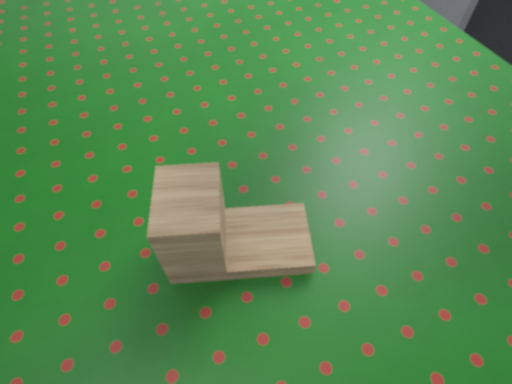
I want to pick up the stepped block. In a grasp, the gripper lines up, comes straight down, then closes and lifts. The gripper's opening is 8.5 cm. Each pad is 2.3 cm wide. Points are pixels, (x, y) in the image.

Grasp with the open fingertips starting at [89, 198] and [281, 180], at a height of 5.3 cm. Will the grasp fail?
Yes.
